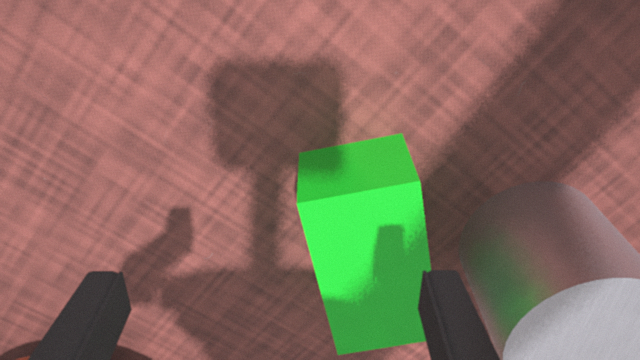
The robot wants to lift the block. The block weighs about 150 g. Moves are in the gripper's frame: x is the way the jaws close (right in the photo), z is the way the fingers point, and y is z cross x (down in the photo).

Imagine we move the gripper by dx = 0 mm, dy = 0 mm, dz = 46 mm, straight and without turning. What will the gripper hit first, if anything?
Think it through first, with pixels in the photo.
Path of the gripper's tip: [274, 290] to [283, 197]
Height above the table: 102 mm to 56 mm
Nothing is in the way.
Answer: Nothing

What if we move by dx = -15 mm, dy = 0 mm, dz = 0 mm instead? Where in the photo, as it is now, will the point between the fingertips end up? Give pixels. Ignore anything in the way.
[217, 290]

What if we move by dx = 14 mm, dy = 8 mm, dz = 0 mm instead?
[326, 311]

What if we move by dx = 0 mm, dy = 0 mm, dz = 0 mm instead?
[273, 290]

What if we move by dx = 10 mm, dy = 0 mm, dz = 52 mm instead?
[313, 188]
